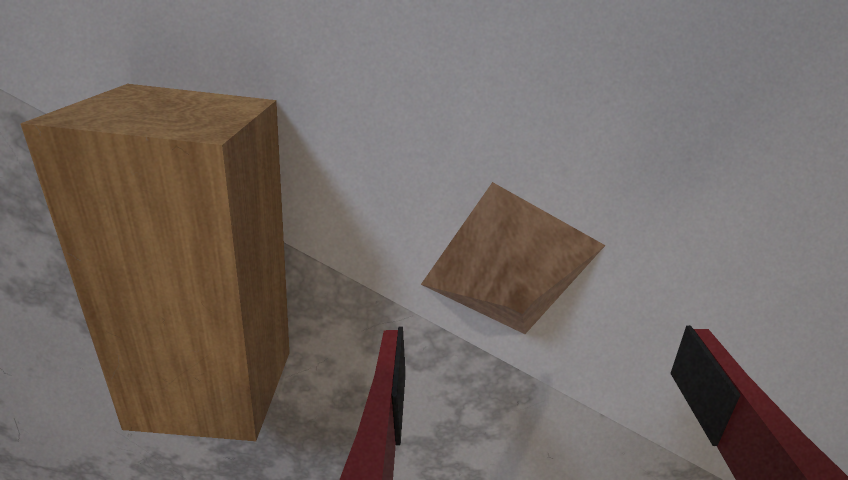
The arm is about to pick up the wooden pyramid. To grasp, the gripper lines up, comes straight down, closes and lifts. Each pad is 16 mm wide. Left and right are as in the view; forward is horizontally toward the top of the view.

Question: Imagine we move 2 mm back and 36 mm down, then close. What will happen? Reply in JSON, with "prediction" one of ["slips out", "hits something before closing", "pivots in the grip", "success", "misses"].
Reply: {"prediction": "slips out"}

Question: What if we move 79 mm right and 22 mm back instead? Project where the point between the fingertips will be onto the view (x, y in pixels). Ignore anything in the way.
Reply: [826, 416]

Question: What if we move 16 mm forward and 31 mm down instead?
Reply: [526, 231]

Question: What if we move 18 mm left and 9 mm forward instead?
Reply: [466, 321]

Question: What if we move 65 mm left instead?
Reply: [276, 346]

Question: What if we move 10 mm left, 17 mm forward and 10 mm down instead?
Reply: [500, 271]

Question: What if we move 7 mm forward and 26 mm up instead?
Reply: [570, 420]
